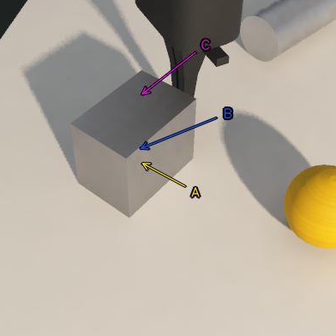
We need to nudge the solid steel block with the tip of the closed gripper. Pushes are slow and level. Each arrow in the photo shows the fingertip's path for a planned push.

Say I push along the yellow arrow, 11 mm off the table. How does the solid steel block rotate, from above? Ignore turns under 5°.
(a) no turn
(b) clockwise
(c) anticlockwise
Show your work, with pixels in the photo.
The push goes from [185, 186] to [142, 163].
In the photo, it goes mostly left.
The center of mass is at [135, 142]. Projected to the push's height, it's at [136, 159].
The push's line passes through the center of mass.
Pushing left, through the center of mass, slides it with almost no turn.
Answer: a
